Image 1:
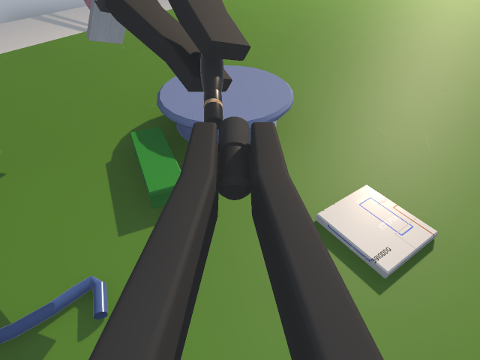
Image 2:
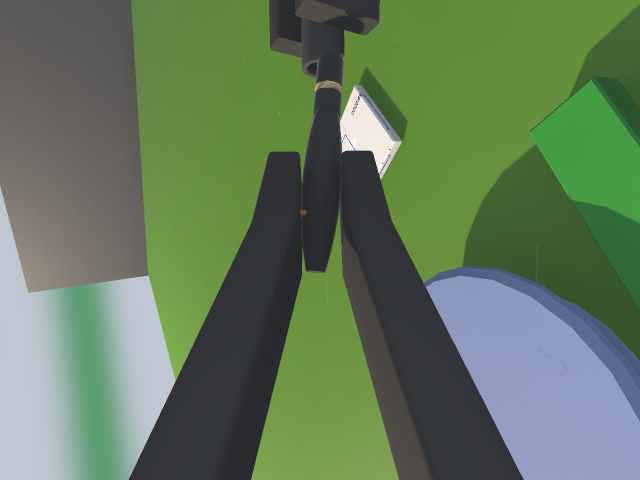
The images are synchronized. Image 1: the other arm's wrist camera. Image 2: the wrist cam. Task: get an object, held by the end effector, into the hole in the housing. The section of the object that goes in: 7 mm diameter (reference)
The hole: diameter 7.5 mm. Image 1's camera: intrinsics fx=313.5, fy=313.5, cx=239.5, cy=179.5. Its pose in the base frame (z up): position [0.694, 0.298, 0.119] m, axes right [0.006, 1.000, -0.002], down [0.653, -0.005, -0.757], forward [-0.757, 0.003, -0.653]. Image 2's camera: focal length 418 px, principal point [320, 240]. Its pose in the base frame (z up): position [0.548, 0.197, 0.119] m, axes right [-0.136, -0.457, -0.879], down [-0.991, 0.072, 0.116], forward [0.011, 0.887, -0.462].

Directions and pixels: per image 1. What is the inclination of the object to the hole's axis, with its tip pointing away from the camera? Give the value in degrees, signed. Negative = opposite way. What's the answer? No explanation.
7
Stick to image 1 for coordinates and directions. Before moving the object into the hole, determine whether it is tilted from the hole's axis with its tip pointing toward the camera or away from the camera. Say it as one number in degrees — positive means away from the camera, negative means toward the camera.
7
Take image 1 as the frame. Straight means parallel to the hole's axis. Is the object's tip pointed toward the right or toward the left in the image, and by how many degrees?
Toward the right, 3°
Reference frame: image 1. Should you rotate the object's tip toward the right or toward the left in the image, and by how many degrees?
Toward the left, 3°
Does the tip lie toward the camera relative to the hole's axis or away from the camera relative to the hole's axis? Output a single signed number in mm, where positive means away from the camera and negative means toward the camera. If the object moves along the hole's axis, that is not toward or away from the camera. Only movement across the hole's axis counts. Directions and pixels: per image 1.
-1
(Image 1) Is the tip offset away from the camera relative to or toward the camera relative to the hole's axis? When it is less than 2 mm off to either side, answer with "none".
none
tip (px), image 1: [213, 124]
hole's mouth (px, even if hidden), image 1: [234, 128]
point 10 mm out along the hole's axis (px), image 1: [234, 111]
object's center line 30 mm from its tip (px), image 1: [212, 71]
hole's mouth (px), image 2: [321, 69]
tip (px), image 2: [330, 61]
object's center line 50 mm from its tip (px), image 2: [317, 249]
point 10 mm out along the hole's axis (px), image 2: [321, 104]
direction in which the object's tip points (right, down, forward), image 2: [0.07, -0.98, 0.19]
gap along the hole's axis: 1 mm
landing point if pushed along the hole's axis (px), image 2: [330, 55]
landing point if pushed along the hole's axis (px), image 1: [213, 126]
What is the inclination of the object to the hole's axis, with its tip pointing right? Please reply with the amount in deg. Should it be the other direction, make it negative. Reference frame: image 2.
5
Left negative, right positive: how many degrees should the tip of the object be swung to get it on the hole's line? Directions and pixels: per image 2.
-5°
